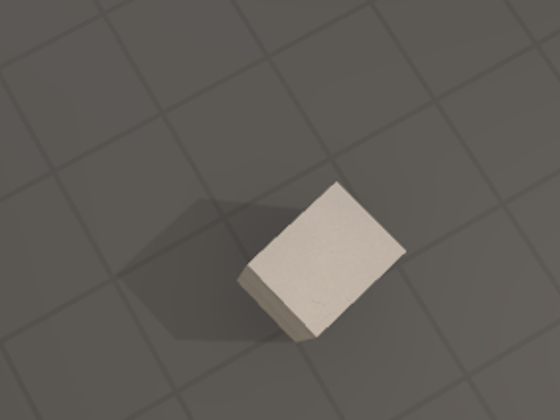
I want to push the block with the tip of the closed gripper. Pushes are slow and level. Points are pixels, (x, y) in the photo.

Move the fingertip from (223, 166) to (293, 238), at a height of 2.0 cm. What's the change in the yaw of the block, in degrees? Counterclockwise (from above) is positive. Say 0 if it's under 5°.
0
